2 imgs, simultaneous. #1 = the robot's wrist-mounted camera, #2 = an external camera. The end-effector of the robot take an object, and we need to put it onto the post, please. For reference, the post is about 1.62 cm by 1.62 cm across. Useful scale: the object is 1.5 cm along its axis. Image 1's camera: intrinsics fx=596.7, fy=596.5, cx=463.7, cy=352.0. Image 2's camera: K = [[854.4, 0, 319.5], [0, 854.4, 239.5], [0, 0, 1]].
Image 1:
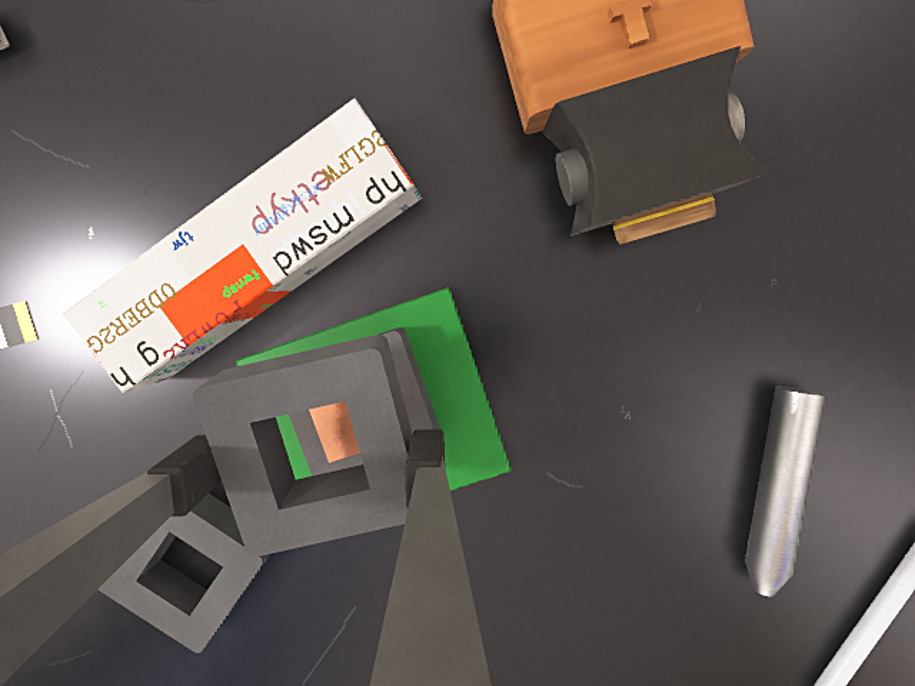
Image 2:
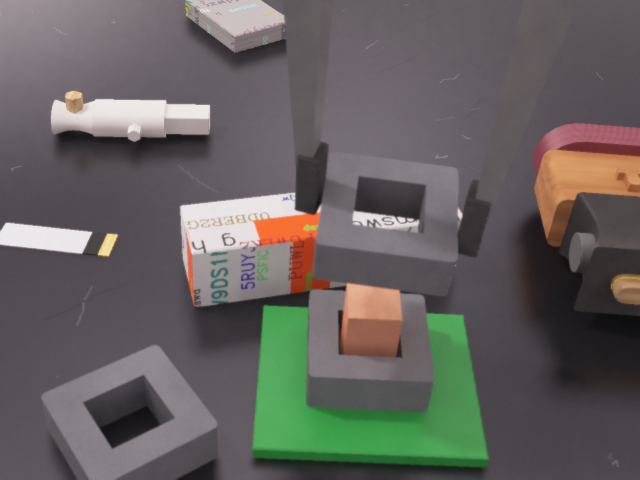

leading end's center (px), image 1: [325, 431]
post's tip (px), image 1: [347, 425]
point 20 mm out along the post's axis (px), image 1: [328, 445]
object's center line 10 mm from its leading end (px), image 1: [315, 448]
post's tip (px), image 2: [374, 300]
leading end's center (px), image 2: [383, 239]
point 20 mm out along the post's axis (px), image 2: [381, 250]
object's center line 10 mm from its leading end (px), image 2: [388, 215]
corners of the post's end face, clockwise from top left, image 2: [347, 281], [398, 283], [402, 320], [348, 317]
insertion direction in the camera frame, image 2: [-0.06, 0.77, 0.64]
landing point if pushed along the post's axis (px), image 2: [376, 292]
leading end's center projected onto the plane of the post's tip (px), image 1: [345, 411]
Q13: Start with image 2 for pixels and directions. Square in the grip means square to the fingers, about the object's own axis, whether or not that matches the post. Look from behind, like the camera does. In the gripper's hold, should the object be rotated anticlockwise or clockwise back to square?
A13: It should be rotated clockwise by 11 degrees.
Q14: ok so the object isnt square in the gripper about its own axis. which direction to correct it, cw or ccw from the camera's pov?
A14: cw
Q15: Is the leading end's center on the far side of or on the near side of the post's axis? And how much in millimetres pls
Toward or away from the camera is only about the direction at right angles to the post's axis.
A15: 3.7 mm to the far side
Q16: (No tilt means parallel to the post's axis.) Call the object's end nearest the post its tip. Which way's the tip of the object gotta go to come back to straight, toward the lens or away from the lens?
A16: Toward
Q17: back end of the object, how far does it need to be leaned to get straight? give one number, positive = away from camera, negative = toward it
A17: +7°
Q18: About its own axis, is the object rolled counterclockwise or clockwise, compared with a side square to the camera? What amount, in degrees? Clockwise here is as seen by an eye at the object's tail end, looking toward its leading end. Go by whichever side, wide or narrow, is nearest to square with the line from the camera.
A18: 4° counterclockwise
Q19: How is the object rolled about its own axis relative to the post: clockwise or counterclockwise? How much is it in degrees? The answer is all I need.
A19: 6° clockwise
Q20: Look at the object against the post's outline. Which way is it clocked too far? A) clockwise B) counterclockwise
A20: A
